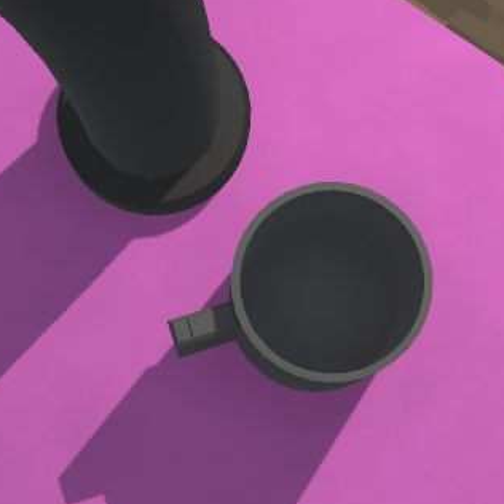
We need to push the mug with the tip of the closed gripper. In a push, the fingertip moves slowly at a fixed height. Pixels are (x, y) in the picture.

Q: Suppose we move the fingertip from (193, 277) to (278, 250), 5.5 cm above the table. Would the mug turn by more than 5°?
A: Yes
